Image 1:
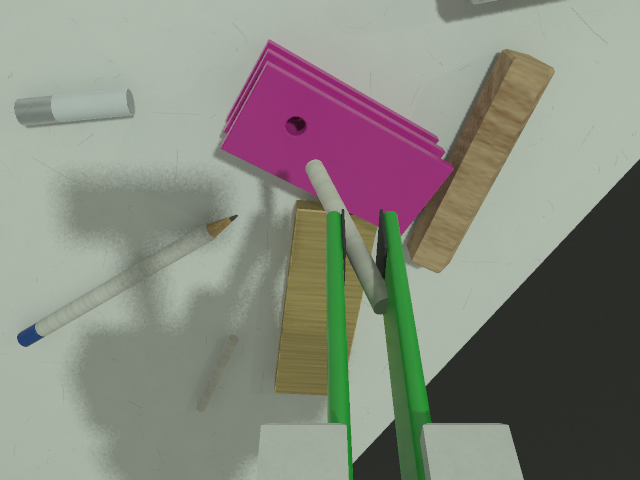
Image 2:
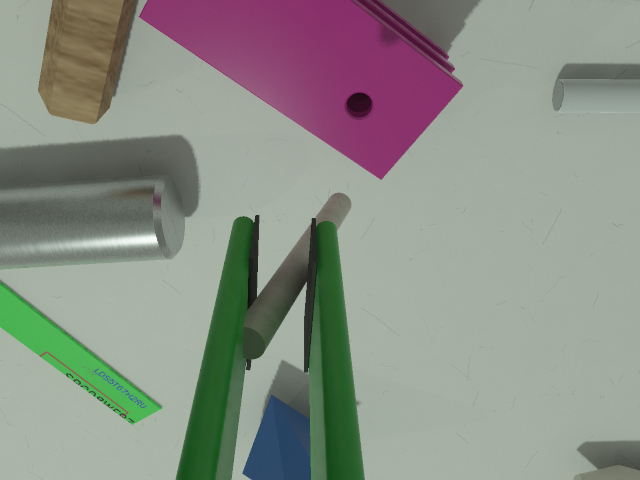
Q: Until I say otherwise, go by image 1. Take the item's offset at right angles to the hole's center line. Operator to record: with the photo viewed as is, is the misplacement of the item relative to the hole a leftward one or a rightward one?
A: Rightward
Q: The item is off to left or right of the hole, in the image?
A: Right
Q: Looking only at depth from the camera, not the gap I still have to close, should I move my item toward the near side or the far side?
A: Toward the far side.
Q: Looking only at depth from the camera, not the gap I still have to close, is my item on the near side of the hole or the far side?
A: It's on the near side.
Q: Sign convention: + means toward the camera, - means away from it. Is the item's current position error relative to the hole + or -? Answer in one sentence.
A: The error is +.
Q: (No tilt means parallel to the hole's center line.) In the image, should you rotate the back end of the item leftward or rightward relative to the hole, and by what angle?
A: Leftward, 13°
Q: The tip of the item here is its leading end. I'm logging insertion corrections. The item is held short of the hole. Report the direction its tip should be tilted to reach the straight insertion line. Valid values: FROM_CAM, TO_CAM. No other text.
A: FROM_CAM
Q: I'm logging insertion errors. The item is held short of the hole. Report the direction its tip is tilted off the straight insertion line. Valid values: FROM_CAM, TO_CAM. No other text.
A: TO_CAM
